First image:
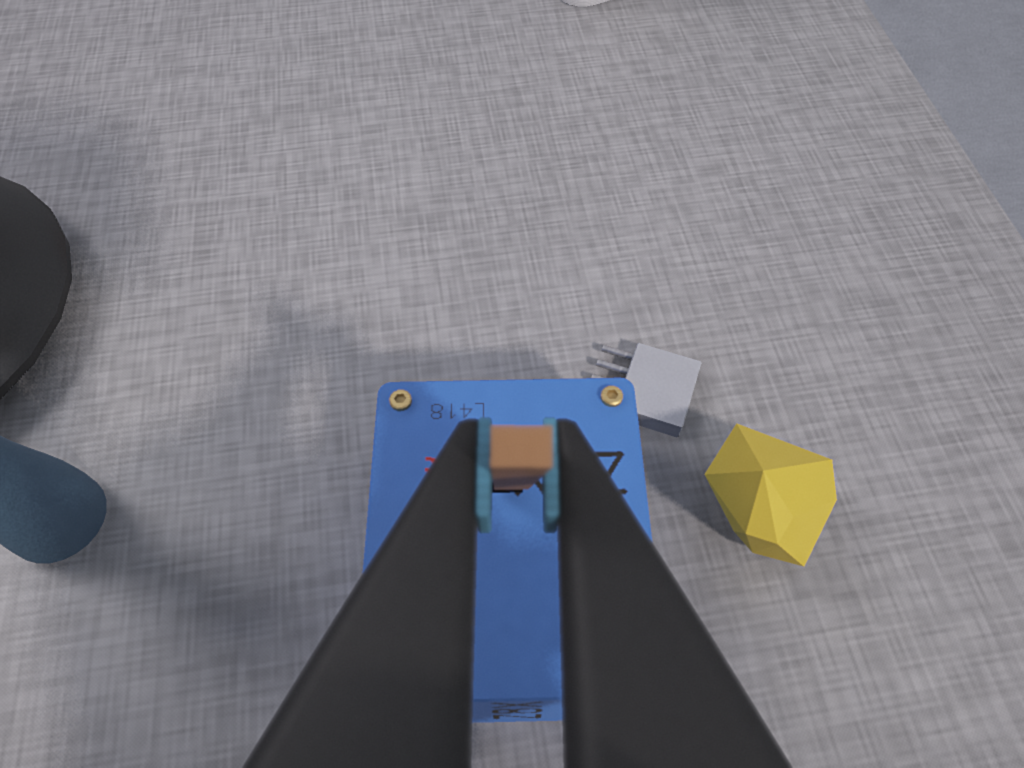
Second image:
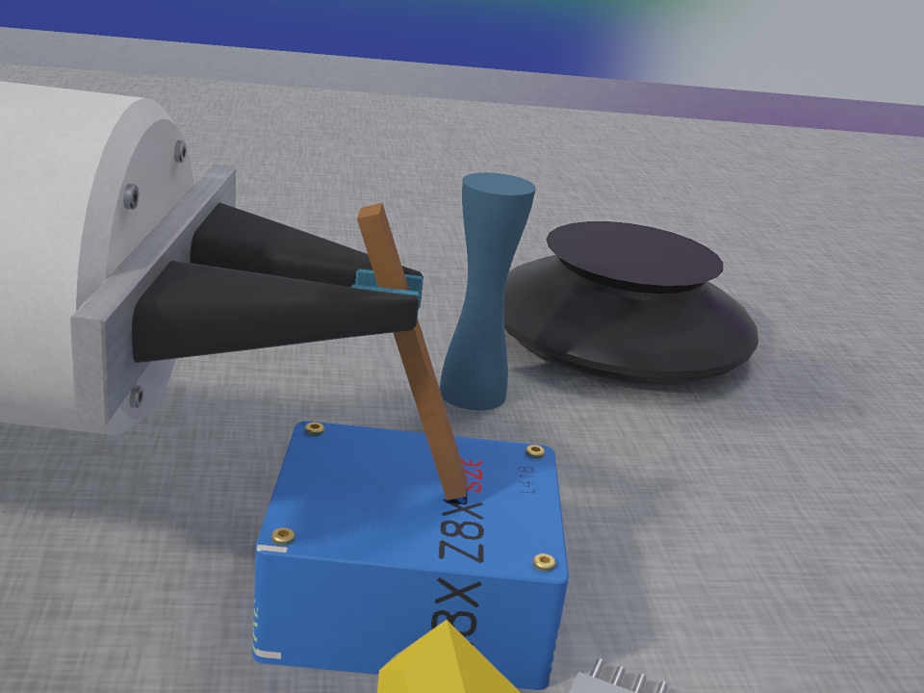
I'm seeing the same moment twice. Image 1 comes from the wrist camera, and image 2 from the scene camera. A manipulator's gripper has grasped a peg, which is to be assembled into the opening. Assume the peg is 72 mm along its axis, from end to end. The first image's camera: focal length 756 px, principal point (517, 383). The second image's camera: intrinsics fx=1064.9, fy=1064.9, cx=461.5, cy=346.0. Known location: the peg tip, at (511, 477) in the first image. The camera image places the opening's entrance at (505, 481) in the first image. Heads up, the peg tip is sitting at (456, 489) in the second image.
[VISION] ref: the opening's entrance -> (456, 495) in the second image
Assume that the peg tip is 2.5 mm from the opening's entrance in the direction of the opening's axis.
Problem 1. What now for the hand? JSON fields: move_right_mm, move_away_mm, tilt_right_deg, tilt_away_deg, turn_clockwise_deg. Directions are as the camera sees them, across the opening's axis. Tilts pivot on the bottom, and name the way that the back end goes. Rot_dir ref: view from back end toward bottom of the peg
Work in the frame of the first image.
{"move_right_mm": -1.3, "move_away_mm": 0.2, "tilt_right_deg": -1, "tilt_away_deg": 21, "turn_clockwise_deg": -1}
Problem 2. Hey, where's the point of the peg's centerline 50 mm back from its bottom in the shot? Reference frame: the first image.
(517, 460)
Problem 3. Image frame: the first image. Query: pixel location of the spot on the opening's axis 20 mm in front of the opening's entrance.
(503, 439)
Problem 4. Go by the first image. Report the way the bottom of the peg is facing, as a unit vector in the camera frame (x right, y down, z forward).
[-0.02, 0.17, 0.98]
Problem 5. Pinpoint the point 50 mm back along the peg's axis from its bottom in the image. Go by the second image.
(398, 303)
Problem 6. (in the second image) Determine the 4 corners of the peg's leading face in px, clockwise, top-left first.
(447, 483), (467, 479), (466, 496), (446, 500)
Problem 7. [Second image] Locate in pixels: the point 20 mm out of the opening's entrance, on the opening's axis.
(465, 423)
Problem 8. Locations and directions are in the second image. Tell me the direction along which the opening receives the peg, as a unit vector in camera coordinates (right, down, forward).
[-0.11, 0.90, 0.43]
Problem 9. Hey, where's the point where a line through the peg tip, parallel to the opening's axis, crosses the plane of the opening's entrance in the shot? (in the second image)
(455, 498)
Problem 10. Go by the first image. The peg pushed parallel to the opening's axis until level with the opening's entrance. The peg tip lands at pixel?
(511, 482)
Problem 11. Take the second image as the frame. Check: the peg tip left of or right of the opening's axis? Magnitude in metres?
Left, 0.0001 m
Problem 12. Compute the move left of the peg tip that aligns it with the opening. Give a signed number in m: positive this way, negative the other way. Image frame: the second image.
-0.0001
